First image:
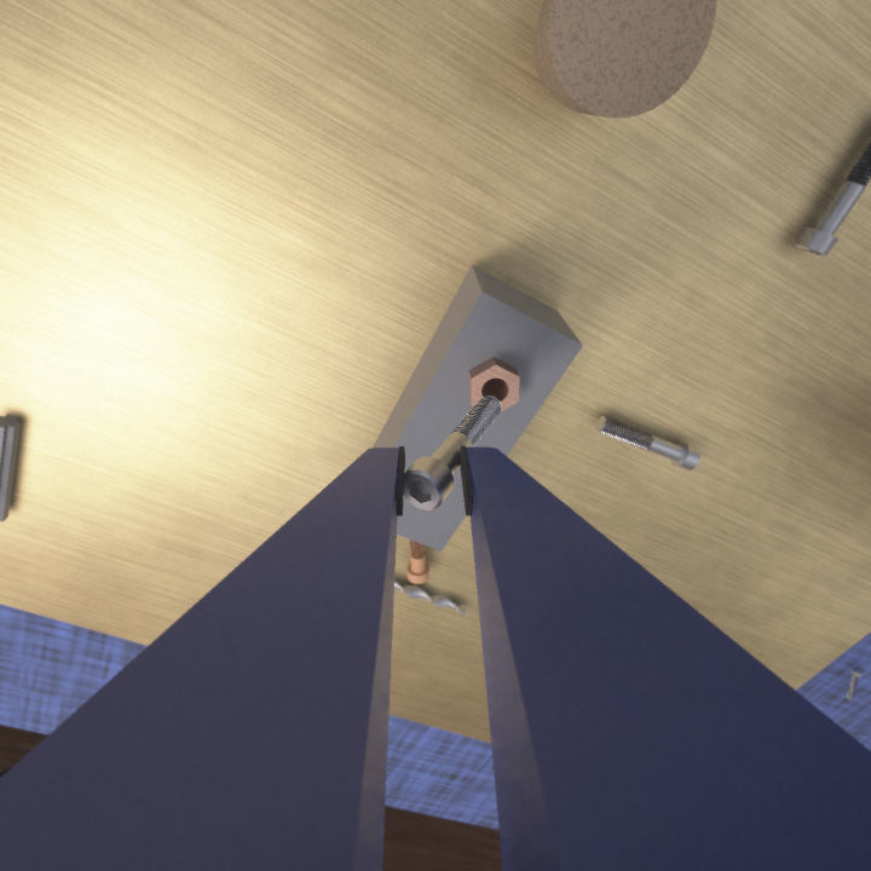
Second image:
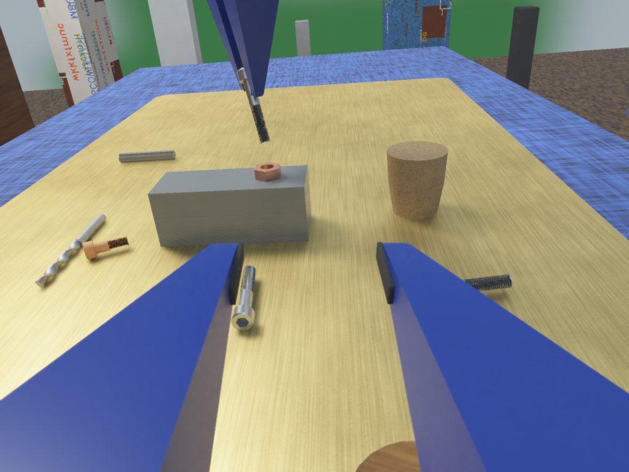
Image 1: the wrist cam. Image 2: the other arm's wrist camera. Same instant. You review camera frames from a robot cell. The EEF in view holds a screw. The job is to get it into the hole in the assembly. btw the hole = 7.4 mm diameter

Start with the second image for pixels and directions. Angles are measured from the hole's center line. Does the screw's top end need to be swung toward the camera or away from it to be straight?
The top end needs to be swung toward the camera.
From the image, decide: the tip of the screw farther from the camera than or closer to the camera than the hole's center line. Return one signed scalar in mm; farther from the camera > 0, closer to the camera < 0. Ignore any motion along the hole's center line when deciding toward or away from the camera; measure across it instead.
+3.0
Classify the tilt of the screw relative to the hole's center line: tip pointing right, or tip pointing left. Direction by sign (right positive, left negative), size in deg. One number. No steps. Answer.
+9
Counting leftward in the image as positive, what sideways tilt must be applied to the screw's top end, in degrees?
-9°
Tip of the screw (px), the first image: (490, 405)
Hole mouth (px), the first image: (495, 390)
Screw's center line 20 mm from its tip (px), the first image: (459, 443)
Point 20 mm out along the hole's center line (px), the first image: (505, 426)
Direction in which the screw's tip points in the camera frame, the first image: [0.42, -0.46, 0.78]
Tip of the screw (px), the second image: (265, 142)
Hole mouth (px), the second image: (267, 166)
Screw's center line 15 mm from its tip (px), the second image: (257, 115)
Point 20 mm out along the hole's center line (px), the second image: (262, 130)
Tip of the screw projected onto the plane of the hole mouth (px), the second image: (268, 164)
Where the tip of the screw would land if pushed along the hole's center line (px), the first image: (485, 385)
